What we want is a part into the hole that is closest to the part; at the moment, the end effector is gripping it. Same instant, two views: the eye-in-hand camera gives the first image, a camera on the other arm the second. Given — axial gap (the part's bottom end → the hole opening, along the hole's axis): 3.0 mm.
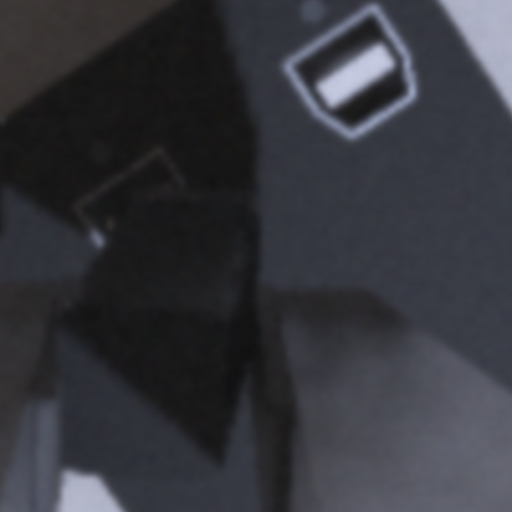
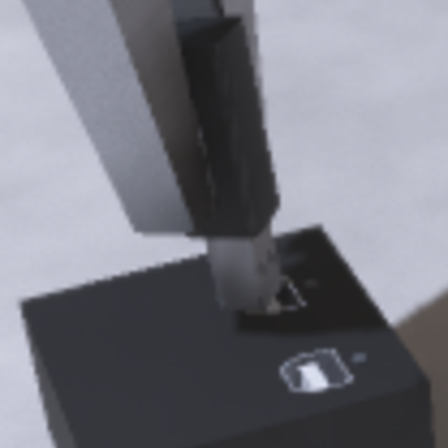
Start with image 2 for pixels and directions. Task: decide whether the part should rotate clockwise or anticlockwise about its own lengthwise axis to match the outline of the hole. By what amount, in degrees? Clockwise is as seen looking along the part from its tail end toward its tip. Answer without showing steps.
Anticlockwise, 36 degrees

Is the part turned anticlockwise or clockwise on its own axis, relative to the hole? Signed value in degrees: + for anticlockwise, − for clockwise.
-36

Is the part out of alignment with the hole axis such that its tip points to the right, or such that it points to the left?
Right

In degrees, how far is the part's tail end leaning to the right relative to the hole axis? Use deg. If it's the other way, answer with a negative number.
-4

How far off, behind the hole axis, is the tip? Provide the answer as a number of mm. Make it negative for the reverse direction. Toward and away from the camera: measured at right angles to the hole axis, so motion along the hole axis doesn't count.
-4.7

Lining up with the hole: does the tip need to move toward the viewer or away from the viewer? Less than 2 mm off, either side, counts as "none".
Away

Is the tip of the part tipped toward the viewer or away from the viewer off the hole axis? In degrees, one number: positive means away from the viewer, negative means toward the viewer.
-6

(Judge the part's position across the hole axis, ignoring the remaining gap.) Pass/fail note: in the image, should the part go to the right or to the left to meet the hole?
To the right

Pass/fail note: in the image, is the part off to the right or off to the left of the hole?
Off to the left
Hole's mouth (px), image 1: (144, 217)
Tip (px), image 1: (206, 231)
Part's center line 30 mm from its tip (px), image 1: (160, 345)
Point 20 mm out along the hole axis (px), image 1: (126, 258)
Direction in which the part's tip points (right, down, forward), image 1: [0.10, -0.27, 0.96]
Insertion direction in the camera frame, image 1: [0.03, -0.17, 0.98]
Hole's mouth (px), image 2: (268, 296)
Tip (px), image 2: (250, 299)
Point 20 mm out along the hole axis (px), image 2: (252, 175)
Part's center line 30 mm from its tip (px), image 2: (207, 101)
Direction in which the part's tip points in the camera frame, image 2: [0.16, 0.83, 0.54]
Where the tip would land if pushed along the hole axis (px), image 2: (253, 316)
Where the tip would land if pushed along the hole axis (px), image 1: (207, 225)

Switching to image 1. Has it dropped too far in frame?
Yes

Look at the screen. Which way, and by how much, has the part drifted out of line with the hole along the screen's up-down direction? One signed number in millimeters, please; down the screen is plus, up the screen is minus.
+0.7 mm

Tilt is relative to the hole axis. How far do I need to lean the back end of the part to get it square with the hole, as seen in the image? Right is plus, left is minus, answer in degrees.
4°

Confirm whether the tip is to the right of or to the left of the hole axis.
Right
